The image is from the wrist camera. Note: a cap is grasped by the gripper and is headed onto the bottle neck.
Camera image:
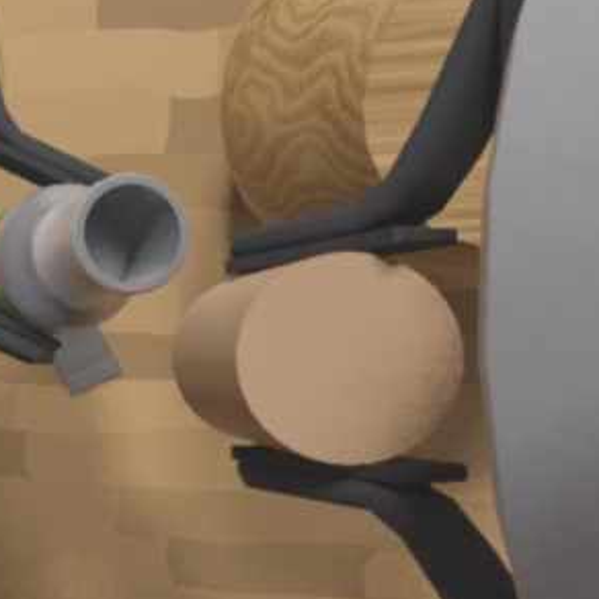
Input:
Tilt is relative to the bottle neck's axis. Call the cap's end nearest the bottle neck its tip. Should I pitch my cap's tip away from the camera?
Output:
No.
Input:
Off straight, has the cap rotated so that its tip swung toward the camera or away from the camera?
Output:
Away from the camera
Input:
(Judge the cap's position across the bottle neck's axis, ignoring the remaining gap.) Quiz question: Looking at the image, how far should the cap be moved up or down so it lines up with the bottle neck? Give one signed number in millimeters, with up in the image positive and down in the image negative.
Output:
+17 mm
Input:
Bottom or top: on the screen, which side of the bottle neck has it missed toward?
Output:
bottom
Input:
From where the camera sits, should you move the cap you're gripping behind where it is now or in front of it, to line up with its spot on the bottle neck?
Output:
In front
